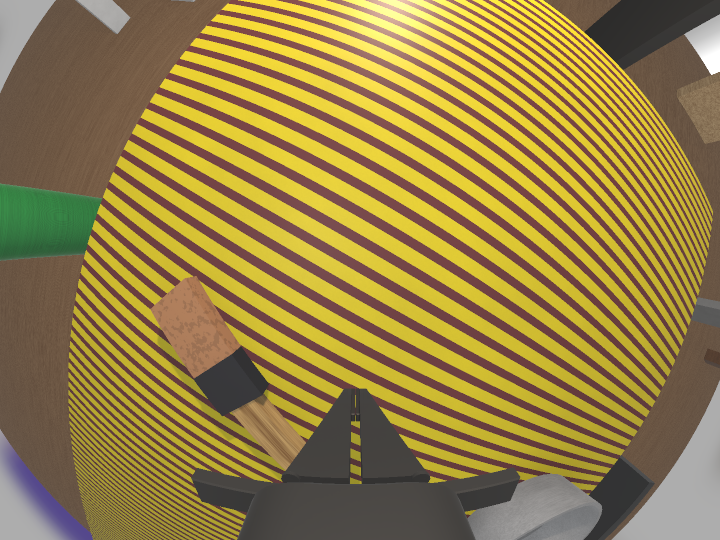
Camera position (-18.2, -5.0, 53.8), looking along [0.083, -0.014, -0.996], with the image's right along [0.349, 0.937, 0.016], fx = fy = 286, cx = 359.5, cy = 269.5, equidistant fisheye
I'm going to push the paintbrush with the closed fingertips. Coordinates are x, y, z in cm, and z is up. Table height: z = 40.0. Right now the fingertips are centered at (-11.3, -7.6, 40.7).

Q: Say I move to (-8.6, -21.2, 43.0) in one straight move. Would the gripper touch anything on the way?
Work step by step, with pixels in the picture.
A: Path of the gripper's tip: (355, 391) to (171, 484)
Height above the table: 0.7 cm to 3.0 cm
Nothing is in the way.
Answer: No.

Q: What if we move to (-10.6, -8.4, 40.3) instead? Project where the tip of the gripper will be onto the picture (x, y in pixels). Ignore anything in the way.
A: (346, 404)
